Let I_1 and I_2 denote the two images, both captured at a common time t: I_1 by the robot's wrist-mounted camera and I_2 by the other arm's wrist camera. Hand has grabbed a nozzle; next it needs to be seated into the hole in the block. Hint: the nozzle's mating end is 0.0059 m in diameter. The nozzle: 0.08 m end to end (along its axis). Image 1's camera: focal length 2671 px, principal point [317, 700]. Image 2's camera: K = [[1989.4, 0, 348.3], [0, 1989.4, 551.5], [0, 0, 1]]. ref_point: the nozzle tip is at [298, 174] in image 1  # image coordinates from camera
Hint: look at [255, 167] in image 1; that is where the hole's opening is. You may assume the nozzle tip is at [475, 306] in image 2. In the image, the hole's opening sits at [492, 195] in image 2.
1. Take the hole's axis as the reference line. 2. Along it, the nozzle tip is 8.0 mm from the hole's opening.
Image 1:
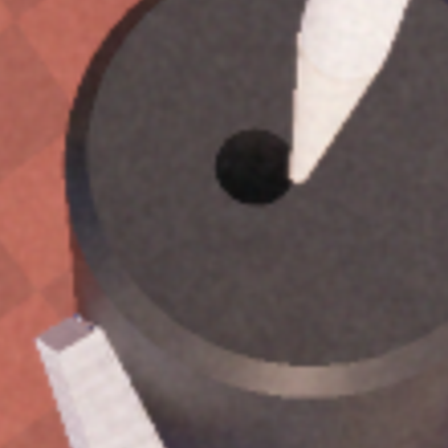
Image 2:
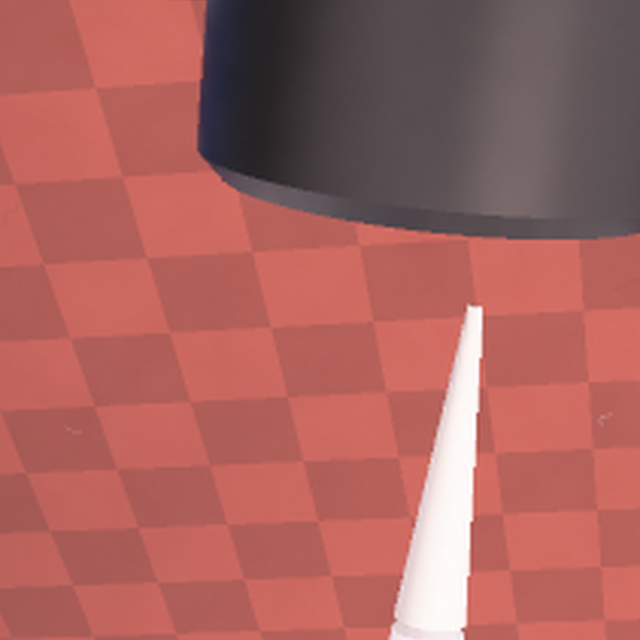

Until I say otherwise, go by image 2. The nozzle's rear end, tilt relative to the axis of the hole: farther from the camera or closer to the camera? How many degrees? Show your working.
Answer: Tip at [475, 306]
20 mm back along its center line: [439, 550]
If it were straight, that would be at [447, 545]
The difference has a component of 5.8 px closer to the camera
At about 4.09 px/mm, that's 5.8 / 4.09 = 1.4 mm
Its rear end leans asin(1.4 / 20) = 4° that way, so its tip points farther from the camera
Final answer: closer, 4°
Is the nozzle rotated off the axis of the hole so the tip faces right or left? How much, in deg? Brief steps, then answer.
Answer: Tip at [475, 306]
20 mm back along its center line: [439, 550]
If it were straight, that would be at [447, 545]
The difference has a component of 6.9 px left
At about 12.31 px/mm, that's 6.9 / 12.31 = 0.6 mm
Its rear end leans asin(0.6 / 20) = 2° that way, so its tip points right
Final answer: right, 2°
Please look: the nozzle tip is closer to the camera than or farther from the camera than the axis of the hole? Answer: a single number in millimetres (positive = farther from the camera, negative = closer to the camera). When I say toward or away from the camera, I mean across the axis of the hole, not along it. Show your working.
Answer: Image 2: tip at [475, 306], hole at [492, 195]
Image 1: tip at [298, 174], hole at [255, 167]
Let g be the gap along the axis, d the offset away from image 2's camera, and s the offset to the right in image 2
s ≈ -0.3 mm
In image 2 it looks 8.6 mm out along the axis: 0.99 g - 0.16 d = 8.6
In image 1 it looks -0.2 mm out along the axis: 0.38 g + 0.72 d - 0.58 s = -0.2
Solving: g = 7.9 mm, d = -4.7 mm
Final answer: -4.7
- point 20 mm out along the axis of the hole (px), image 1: [265, 59]
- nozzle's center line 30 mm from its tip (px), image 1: [351, 17]
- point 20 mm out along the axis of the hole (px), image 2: [464, 436]
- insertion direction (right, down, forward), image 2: [0.09, -0.94, -0.34]
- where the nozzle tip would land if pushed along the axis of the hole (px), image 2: [487, 204]
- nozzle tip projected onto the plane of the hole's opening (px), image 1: [293, 213]
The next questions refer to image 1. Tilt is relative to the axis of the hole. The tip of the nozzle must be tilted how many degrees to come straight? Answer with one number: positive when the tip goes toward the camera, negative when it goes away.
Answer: +2°
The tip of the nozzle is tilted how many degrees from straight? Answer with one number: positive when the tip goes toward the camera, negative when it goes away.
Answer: -2°
